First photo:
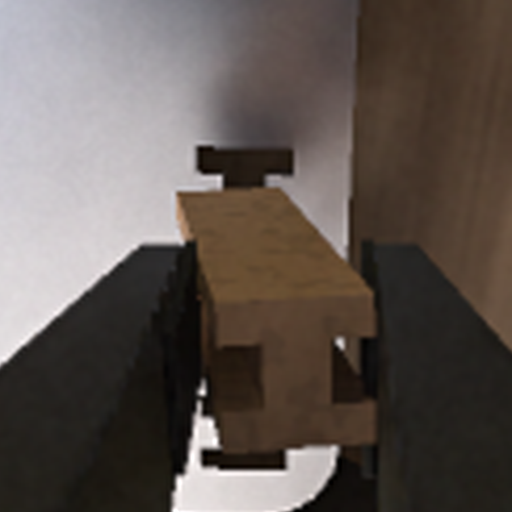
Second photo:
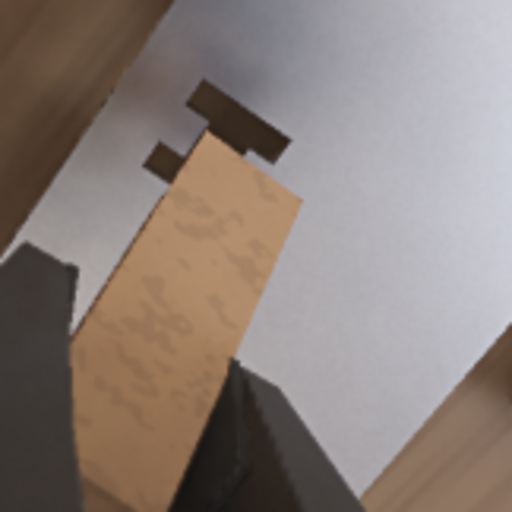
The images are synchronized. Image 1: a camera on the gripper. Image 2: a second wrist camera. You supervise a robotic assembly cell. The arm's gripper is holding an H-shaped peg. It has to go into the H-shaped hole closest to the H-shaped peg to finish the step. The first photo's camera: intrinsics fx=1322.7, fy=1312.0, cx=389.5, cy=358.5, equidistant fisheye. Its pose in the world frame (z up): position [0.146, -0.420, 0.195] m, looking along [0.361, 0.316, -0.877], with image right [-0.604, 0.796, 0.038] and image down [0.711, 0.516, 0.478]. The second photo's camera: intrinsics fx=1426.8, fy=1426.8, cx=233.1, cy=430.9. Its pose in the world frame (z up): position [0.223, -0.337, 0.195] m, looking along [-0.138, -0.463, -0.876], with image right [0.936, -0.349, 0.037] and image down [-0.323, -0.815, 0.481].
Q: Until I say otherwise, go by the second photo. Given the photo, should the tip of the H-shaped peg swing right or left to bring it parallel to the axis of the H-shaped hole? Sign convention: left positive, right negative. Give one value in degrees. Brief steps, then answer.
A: Tip at (224, 208)
50 mm back along its center line: (92, 451)
If it were straight, that would be at (242, 414)
The difference has a component of 155.1 px left
At about 11.76 px/mm, that's 155.1 / 11.76 = 13.2 mm
Its tail end leans asin(13.2 / 50) = 15° that way, so its tip points right
Answer: 15
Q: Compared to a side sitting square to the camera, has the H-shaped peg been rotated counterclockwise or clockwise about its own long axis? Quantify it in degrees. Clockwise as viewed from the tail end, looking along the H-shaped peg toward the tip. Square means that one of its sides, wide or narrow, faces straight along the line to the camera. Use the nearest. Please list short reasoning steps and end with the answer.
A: Across its tip, its midline runs from (176, 174) to (271, 242)
Square to the camera, that would run from (173, 180) to (274, 237)
So it's rolled about 7° clockwise
Answer: Clockwise, 7°
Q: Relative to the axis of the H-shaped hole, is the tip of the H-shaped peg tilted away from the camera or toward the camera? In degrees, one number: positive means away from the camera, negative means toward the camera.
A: -4
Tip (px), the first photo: (229, 240)
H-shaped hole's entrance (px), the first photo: (244, 192)
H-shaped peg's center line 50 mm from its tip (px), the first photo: (279, 340)
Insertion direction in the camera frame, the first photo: [-0.04, -0.48, 0.88]
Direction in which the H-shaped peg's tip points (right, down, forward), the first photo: [-0.21, -0.27, 0.94]
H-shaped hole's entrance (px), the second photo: (216, 153)
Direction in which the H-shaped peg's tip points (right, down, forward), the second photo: [0.22, -0.54, 0.81]
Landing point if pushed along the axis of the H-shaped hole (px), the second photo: (219, 159)
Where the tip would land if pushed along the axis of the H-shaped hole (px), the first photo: (239, 189)
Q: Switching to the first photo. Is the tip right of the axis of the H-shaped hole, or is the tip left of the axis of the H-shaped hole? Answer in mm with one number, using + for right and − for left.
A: -0.8
